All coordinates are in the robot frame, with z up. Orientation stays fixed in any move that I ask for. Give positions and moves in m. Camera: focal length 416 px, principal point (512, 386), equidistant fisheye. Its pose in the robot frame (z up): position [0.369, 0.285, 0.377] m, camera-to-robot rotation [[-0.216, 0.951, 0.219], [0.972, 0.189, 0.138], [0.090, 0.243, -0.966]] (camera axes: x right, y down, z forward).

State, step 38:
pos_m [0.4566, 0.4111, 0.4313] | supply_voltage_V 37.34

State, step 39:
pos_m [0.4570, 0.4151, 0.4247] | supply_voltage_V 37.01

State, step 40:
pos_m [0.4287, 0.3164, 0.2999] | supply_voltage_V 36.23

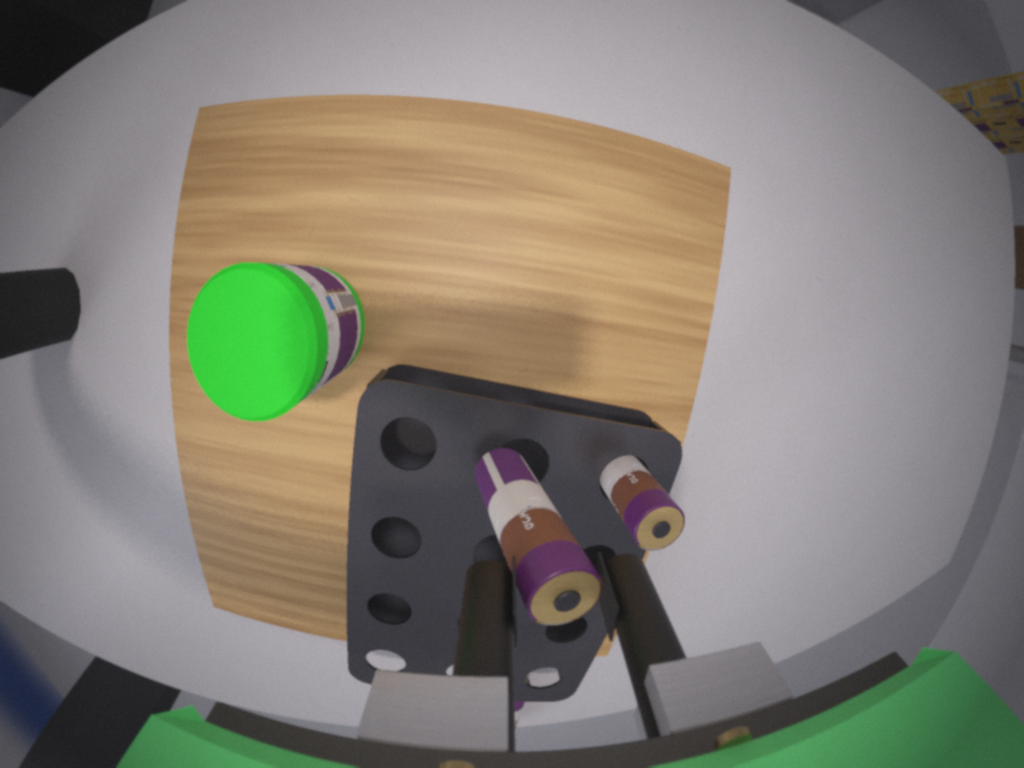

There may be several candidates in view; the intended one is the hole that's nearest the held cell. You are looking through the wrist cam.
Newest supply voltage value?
36.23 V
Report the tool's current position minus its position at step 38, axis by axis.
[-0.0279, -0.0947, -0.1314]
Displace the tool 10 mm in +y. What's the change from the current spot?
[0.0000, 0.0100, 0.0000]
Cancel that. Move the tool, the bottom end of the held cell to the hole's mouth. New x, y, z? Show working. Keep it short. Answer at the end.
Now at [0.4287, 0.3164, 0.2999]
Move by [-0.0007, 0.0083, -0.0071]
x: 0.4287 - 0.0007 = 0.4280
y: 0.3164 + 0.0083 = 0.3247
z: 0.2999 - 0.0071 = 0.2928
Answer: [0.4280, 0.3247, 0.2928]
